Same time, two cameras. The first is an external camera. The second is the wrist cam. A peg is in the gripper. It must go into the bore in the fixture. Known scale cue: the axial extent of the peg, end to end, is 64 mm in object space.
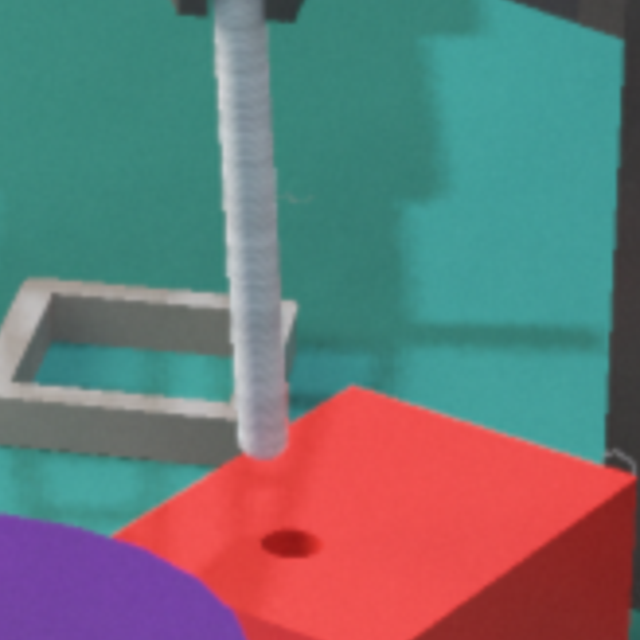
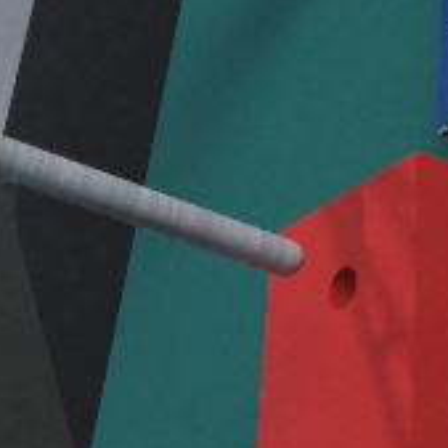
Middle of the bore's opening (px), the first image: (291, 543)
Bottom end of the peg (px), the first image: (264, 458)
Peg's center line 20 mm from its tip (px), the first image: (254, 272)
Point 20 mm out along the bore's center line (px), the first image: (296, 359)
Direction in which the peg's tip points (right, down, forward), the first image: [0.08, 0.96, 0.28]
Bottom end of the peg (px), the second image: (300, 263)
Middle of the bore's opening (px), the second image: (342, 288)
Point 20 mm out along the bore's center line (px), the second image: (208, 250)
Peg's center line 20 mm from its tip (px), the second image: (165, 215)
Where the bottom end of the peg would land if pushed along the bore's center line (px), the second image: (357, 280)
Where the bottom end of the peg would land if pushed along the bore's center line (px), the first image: (263, 535)

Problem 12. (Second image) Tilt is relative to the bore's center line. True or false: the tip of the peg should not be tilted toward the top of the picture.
False

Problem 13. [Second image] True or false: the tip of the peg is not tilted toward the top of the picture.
True

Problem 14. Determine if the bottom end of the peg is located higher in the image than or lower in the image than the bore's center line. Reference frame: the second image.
Higher

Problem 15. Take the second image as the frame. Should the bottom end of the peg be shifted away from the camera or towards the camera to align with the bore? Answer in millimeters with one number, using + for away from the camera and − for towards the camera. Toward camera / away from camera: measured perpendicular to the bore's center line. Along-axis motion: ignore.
2.8

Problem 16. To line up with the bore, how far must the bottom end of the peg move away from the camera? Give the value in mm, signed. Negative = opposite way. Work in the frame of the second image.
2.8

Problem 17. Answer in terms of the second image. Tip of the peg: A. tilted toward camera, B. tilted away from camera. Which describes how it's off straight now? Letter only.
B

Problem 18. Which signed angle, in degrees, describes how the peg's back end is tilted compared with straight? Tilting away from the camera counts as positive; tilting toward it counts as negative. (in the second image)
-2°

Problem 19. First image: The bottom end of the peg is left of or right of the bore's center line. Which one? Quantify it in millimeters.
2.8 mm left

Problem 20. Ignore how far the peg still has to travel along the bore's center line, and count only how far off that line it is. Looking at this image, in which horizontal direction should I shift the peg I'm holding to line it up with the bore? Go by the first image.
To the right.
